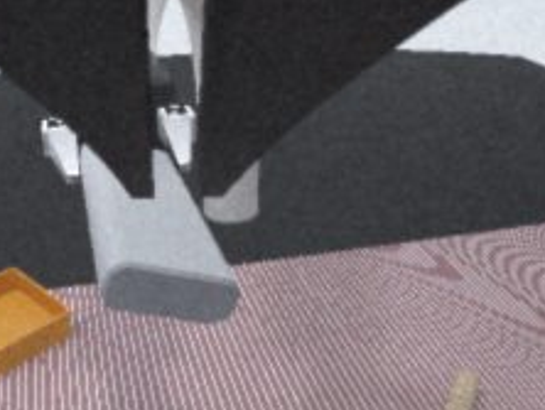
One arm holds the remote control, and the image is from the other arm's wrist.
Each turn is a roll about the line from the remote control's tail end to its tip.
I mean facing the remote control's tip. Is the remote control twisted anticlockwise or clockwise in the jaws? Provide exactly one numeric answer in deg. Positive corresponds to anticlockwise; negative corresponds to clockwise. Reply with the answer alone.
-20
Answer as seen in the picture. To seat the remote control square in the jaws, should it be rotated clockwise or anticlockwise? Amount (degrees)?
20° anticlockwise
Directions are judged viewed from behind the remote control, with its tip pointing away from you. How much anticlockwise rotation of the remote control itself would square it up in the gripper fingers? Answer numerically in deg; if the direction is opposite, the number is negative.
-20
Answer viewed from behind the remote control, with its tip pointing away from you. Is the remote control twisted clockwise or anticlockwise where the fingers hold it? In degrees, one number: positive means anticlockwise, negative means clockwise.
20
